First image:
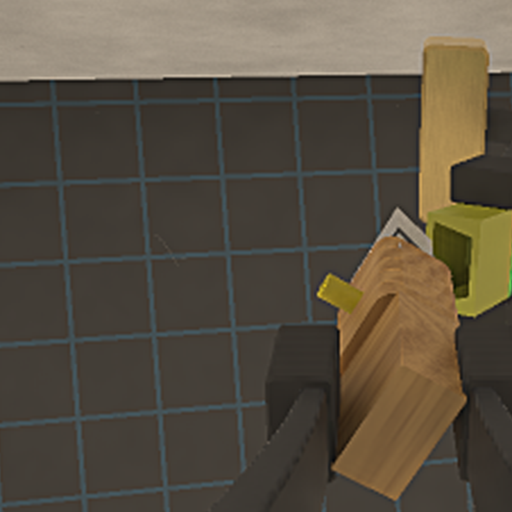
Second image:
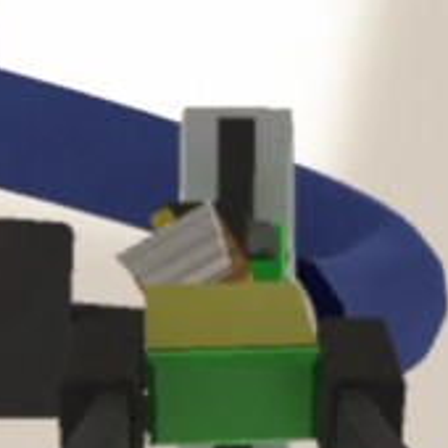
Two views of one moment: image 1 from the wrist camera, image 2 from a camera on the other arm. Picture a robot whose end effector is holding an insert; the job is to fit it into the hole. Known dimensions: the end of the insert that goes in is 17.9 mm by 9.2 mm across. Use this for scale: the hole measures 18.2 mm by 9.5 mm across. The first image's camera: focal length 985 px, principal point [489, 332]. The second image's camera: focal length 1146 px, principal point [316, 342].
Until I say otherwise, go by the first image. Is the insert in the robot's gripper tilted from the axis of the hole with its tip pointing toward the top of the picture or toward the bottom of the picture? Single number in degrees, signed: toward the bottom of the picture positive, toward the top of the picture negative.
-19
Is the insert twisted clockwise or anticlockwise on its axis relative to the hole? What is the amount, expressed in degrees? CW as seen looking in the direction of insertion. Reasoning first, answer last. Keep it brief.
Across its tip, its midline runs from [374, 243] to [412, 265]
Matched to the hole, that would run from [371, 254] to [415, 255]
So it's rolled about 30° clockwise
So: Clockwise, 30 degrees
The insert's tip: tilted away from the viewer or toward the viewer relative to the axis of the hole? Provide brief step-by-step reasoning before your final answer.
Tip at [393, 254]
50 mm back along its center line: [396, 366]
If it were straight, that would be at [243, 308]
The difference has a component of 96.6 px toward the viewer
At about 5.42 px/mm, that's 96.6 / 5.42 = 17.8 mm
Its rear end leans asin(17.8 / 50) = 21° that way, so its tip points away from the viewer
So: Away
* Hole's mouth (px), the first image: [450, 264]
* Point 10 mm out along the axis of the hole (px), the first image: [431, 273]
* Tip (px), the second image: [175, 252]
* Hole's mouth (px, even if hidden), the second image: [221, 324]
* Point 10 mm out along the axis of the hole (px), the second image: [216, 297]
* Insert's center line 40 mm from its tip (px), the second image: [198, 279]
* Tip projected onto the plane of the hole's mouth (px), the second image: [181, 308]
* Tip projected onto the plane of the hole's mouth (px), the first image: [441, 237]
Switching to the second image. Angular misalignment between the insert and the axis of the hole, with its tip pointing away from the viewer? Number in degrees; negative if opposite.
-29
